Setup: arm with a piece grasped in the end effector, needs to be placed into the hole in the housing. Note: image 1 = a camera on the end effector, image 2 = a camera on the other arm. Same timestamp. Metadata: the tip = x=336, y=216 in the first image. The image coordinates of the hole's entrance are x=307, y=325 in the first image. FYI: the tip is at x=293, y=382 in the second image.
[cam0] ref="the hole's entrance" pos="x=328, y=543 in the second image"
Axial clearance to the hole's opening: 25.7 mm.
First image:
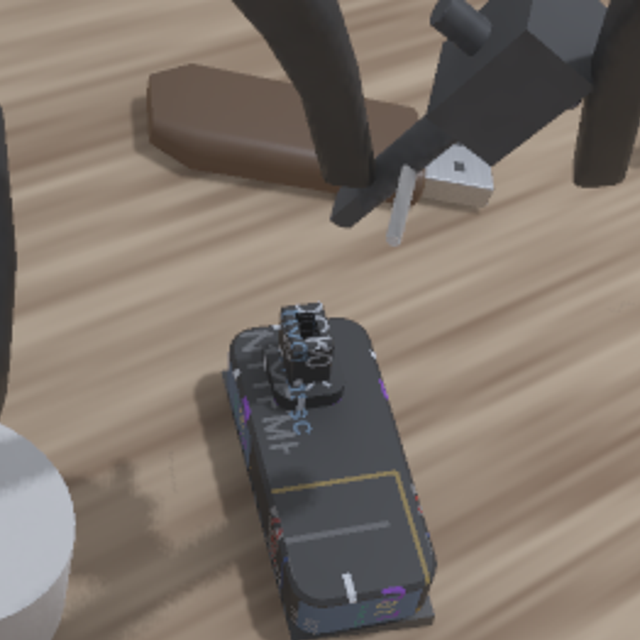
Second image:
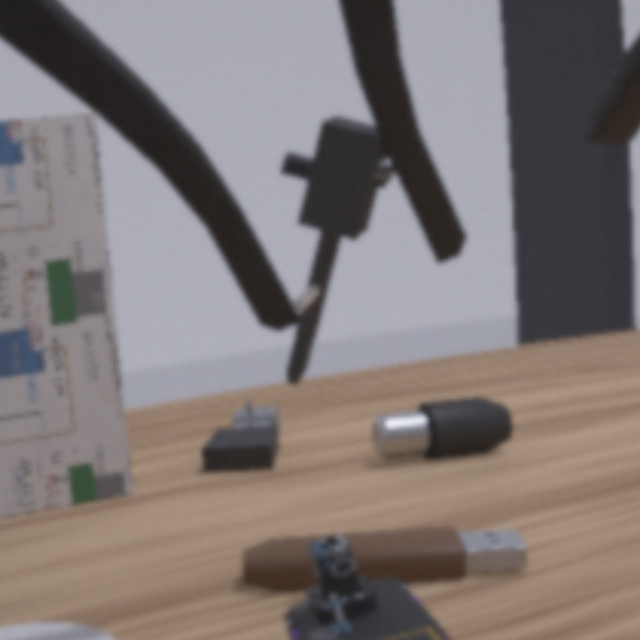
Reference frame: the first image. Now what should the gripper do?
Swing the piece's tail end 28.0° left and 6.7° away from the camera, pivoting on its tip. Roll it 25.1° counterclockwise, as seen from its tail end. Move the piece 1.8 mm left and 4.8 mm away from the camera. Then push it straight in.
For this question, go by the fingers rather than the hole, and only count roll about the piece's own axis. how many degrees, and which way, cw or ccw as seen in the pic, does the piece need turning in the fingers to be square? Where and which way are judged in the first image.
12.8° ccw
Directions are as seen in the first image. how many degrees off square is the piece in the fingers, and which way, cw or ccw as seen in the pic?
12.8° cw
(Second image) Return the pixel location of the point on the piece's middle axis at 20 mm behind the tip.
x=328, y=246
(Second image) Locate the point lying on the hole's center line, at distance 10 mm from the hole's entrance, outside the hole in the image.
x=312, y=480
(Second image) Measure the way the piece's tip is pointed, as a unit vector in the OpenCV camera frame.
[-0.22, 0.82, 0.53]
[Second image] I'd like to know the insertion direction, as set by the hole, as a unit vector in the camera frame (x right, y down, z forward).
[0.24, 0.90, 0.37]
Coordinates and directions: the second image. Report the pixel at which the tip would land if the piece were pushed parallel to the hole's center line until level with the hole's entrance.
x=336, y=552
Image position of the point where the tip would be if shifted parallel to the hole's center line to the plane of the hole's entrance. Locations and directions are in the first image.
x=318, y=359
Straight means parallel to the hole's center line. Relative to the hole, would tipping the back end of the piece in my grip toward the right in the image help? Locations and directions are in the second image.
No
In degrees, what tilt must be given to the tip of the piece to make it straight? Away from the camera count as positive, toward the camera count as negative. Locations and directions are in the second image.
-12.6°
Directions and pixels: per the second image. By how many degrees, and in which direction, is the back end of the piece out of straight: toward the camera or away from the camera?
12.6°, toward the camera
